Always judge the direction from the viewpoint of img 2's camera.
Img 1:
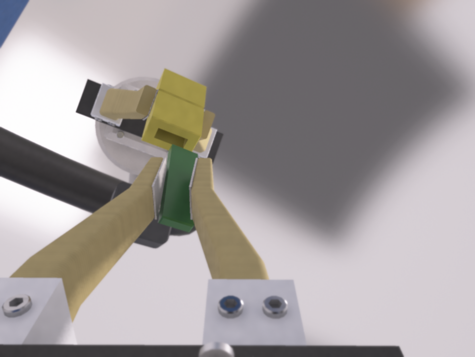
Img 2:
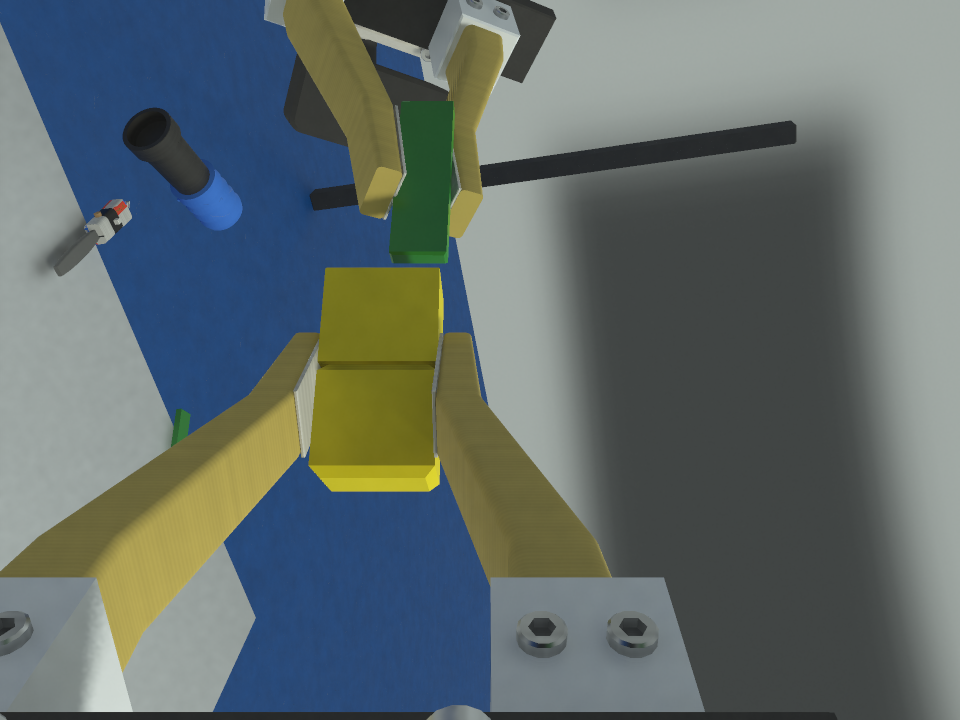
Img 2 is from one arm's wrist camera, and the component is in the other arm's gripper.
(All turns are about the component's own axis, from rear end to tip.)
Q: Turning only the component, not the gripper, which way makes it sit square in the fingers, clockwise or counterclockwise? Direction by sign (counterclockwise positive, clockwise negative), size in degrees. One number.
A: -28.0

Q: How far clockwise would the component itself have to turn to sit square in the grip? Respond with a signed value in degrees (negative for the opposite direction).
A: 28.0

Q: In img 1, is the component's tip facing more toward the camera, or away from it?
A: away
